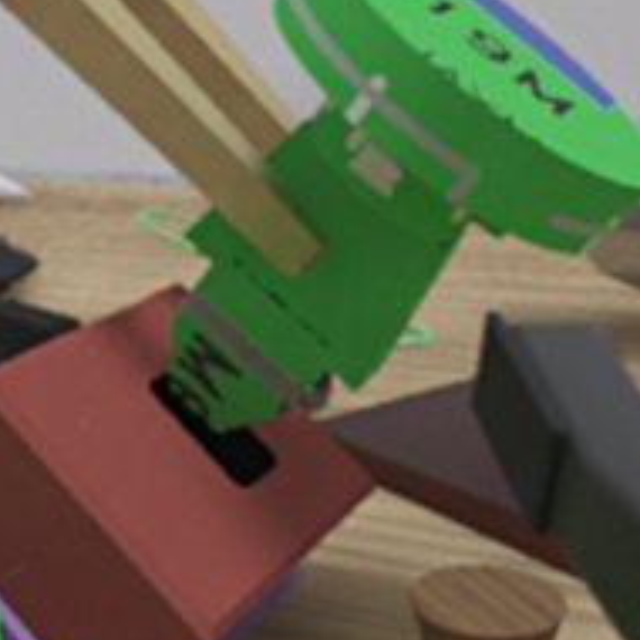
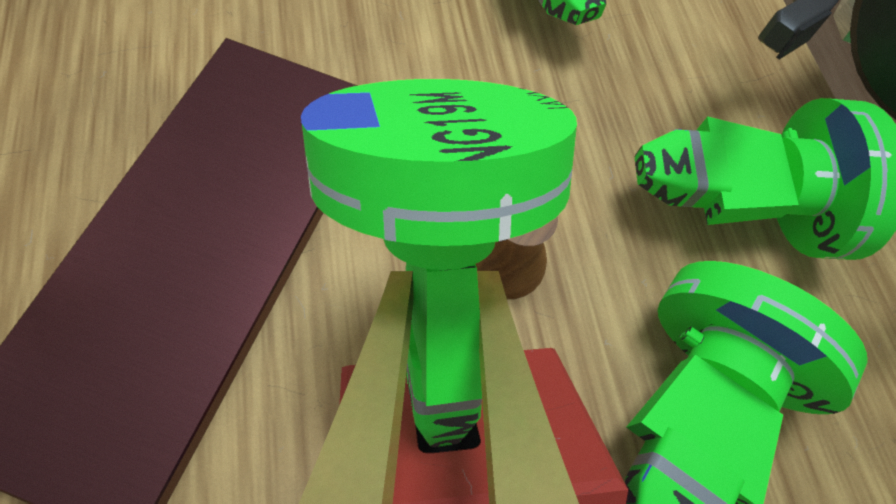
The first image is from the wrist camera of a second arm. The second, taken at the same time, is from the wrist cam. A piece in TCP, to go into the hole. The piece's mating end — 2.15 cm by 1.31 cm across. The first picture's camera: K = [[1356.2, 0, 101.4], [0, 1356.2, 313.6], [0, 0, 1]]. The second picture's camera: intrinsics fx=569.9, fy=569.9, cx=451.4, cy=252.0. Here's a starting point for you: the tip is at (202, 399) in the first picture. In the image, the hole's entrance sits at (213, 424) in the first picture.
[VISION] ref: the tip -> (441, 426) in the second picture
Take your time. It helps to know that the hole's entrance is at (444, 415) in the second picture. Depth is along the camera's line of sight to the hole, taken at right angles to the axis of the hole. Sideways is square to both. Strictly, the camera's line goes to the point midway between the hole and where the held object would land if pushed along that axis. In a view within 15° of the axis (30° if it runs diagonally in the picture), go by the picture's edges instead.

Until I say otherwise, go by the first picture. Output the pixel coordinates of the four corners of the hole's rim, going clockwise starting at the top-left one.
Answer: (141, 384), (186, 359), (283, 462), (243, 493)

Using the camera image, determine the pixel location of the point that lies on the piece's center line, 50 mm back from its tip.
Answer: (403, 154)

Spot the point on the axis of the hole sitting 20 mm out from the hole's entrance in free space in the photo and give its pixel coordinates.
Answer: (292, 338)

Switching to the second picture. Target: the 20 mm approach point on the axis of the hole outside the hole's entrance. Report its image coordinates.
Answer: (443, 340)

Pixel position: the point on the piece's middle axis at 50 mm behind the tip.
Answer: (438, 213)

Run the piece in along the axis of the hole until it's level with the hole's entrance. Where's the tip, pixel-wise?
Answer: (441, 428)

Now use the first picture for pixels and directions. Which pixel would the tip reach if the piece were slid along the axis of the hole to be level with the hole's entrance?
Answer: (199, 402)

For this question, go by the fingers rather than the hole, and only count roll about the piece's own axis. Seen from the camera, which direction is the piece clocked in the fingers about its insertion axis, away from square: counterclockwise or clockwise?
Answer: counterclockwise

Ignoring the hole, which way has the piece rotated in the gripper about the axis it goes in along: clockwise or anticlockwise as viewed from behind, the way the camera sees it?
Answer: anticlockwise

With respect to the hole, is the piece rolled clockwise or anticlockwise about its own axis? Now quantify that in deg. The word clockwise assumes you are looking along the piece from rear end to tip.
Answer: anticlockwise, 2.9 degrees

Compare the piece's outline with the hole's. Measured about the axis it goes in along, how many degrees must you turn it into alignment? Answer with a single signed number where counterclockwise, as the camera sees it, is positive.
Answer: -2.9 degrees

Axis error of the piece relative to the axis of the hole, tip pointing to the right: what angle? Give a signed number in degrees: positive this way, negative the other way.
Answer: 2.1

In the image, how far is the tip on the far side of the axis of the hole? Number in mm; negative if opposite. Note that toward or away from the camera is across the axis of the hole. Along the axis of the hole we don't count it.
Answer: 1.8

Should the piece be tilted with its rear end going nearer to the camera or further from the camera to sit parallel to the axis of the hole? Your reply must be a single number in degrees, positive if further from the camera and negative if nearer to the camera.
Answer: -0.3
